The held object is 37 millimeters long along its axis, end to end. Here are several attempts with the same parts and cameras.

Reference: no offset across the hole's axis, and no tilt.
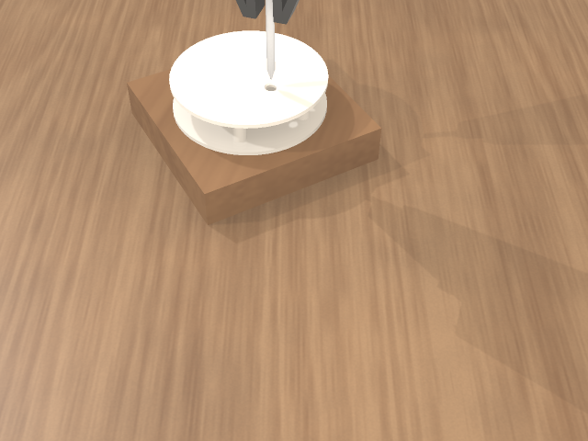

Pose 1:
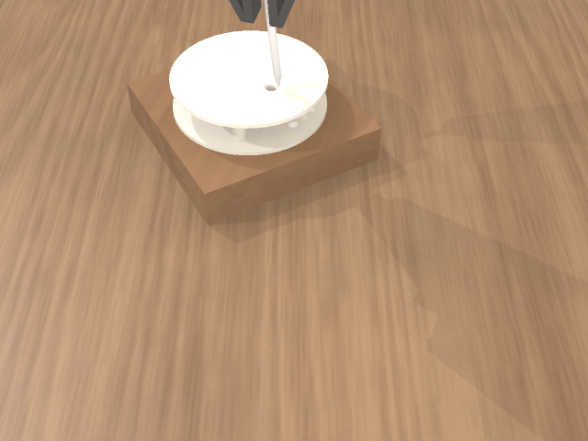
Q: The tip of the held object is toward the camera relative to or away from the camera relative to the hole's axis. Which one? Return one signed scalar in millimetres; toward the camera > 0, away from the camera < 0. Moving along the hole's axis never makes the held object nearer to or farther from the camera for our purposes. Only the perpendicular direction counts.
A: +1.3
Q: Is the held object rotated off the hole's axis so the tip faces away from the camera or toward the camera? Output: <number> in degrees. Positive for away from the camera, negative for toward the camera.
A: -8
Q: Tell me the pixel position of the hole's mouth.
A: (271, 86)
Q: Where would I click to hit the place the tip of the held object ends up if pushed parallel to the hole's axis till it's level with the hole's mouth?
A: (278, 89)
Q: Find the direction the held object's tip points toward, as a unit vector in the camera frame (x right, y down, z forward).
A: [0.10, 0.78, 0.62]
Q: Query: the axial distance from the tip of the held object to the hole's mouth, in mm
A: 0.9

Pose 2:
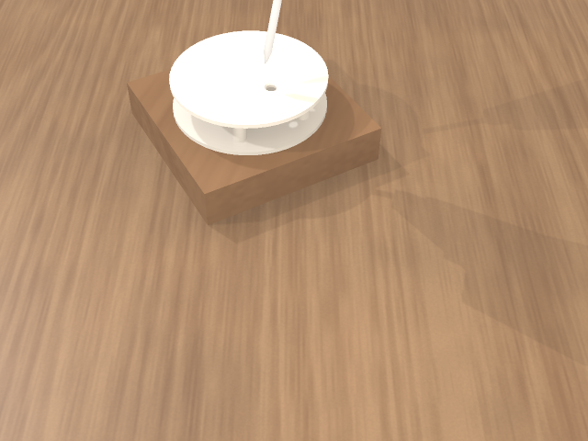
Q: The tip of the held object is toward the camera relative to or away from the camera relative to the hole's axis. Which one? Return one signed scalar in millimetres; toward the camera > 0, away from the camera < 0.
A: -0.9
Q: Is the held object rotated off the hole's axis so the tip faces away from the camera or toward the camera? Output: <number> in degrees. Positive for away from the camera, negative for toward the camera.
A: -14
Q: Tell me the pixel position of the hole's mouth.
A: (271, 86)
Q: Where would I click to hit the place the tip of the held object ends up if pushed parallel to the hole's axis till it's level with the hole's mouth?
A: (265, 85)
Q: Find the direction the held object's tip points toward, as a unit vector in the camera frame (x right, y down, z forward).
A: [-0.20, 0.84, 0.51]
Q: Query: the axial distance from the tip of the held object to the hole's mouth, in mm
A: 9.7

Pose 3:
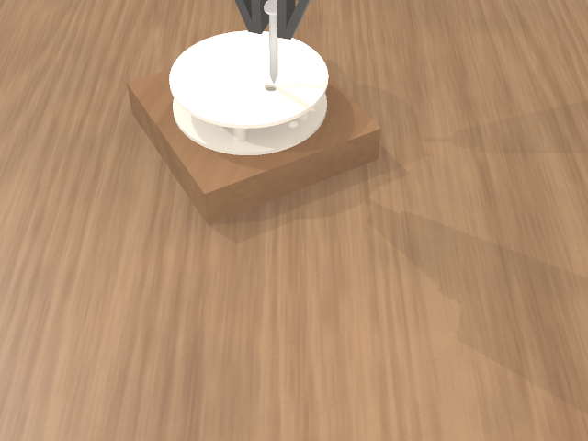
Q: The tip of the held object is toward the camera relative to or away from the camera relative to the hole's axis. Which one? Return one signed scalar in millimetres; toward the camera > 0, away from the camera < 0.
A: -0.7
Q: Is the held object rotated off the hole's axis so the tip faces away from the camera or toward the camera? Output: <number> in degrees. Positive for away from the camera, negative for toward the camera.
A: +11
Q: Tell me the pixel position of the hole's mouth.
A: (271, 86)
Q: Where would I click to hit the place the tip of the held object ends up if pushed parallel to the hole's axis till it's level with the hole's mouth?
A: (273, 85)
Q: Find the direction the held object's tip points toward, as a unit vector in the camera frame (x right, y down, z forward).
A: [-0.02, 0.54, 0.84]
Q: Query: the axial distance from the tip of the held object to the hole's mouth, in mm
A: 1.2

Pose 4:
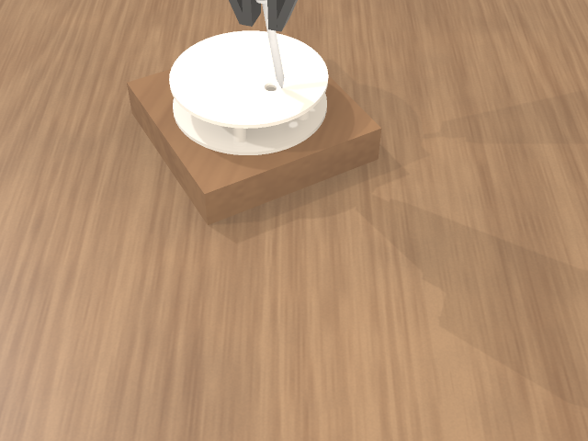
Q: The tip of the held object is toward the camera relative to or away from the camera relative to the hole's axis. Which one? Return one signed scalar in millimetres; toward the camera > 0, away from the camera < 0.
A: +1.1
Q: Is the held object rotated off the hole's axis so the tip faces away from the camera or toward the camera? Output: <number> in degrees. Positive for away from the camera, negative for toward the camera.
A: -4
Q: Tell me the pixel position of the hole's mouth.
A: (271, 86)
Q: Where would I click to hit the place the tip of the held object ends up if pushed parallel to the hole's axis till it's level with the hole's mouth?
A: (282, 88)
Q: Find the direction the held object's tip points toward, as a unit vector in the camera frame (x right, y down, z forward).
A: [0.15, 0.73, 0.67]
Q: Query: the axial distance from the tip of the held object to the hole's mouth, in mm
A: 0.2

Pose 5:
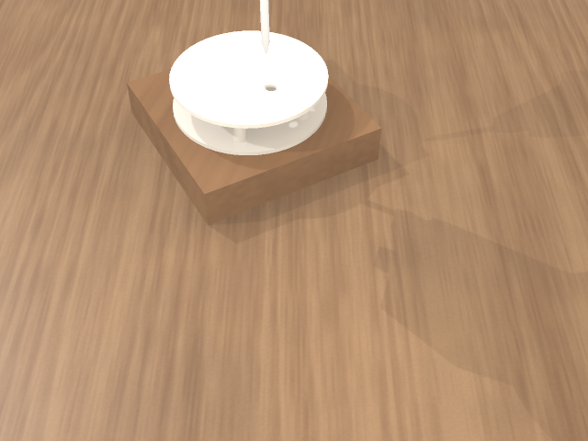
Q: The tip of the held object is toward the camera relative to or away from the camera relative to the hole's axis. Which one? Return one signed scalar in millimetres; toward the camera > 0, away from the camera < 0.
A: +2.8
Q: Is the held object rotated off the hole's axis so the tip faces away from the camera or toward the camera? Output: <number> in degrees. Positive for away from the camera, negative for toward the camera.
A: -10
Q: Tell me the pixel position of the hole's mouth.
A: (271, 86)
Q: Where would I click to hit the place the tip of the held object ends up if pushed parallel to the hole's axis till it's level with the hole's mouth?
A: (266, 91)
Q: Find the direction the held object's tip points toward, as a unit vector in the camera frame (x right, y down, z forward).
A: [0.01, 0.81, 0.59]
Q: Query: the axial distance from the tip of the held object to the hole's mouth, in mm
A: 16.3
